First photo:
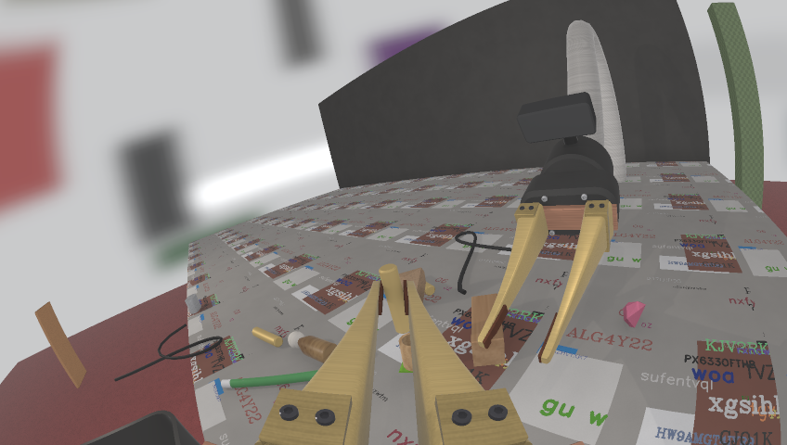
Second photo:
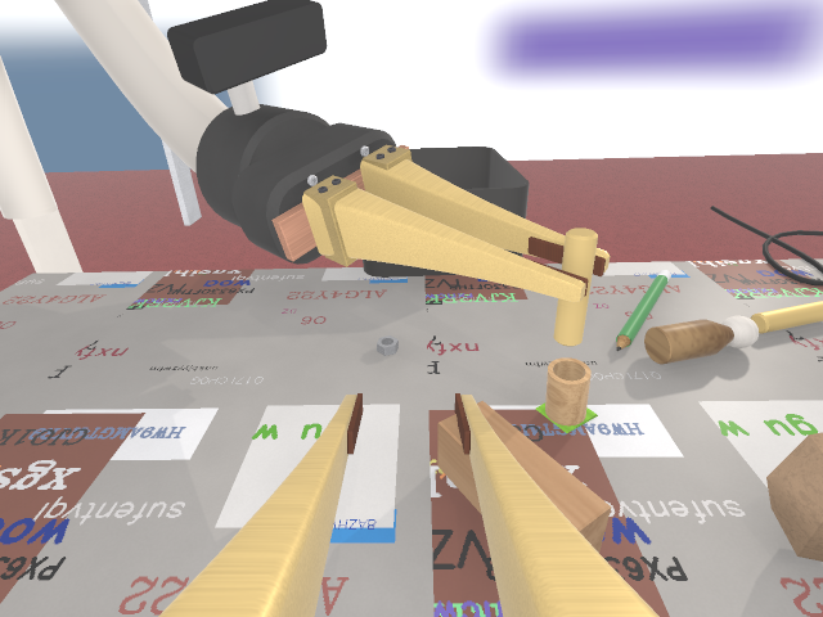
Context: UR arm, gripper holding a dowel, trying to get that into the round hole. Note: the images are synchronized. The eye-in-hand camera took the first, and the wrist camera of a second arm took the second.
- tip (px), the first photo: [404, 329]
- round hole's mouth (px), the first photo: [411, 339]
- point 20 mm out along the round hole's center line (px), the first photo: [407, 314]
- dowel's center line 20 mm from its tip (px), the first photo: [396, 302]
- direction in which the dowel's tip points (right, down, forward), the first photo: [0.23, 0.94, 0.25]
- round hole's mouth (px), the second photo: [569, 370]
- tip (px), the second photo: [567, 340]
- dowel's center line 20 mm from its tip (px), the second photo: [573, 293]
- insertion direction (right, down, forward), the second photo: [0.10, 0.86, 0.51]
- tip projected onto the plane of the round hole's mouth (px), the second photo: [565, 363]
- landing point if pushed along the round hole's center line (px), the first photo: [406, 343]
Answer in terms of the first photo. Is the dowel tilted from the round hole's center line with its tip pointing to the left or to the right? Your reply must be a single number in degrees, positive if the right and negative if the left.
5
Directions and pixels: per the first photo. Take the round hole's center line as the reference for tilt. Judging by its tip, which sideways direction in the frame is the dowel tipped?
Right
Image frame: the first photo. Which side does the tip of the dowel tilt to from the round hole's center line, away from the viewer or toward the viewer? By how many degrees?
1° toward
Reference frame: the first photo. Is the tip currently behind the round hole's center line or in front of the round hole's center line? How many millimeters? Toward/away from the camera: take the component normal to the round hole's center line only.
2.8 mm in front
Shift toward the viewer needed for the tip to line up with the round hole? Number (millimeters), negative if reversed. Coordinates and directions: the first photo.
-2.8
